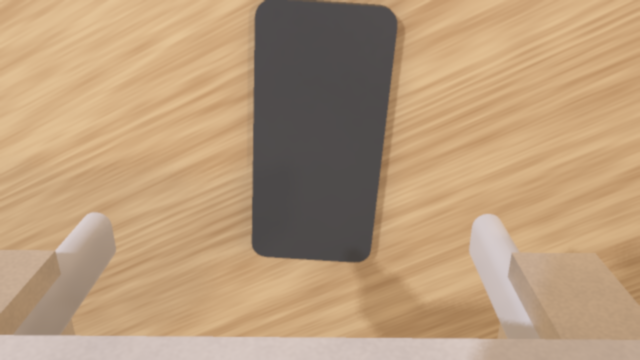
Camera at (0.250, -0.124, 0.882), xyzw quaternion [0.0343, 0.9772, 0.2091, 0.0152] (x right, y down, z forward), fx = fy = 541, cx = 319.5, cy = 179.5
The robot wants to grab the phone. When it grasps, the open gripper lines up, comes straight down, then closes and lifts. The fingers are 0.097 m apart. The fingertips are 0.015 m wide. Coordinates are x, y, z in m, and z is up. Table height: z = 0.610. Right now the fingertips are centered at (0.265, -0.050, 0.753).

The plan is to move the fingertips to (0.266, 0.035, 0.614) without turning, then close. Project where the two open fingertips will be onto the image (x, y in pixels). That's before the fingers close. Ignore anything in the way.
(235, 242) and (404, 242)

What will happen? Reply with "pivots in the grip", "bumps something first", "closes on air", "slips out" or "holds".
holds

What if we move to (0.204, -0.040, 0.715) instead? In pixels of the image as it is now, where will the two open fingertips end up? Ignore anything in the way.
(337, 193) and (624, 194)

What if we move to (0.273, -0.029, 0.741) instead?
(118, 274) and (430, 276)
